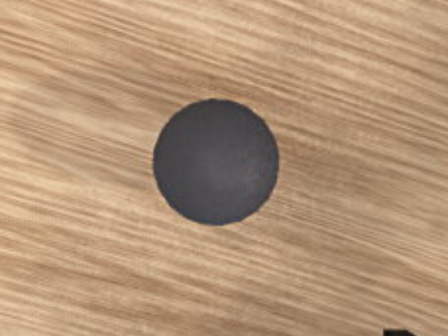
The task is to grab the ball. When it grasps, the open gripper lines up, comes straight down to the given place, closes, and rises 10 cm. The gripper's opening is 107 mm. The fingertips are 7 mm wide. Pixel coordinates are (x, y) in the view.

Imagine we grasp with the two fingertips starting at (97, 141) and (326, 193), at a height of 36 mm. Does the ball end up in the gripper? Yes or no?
Yes
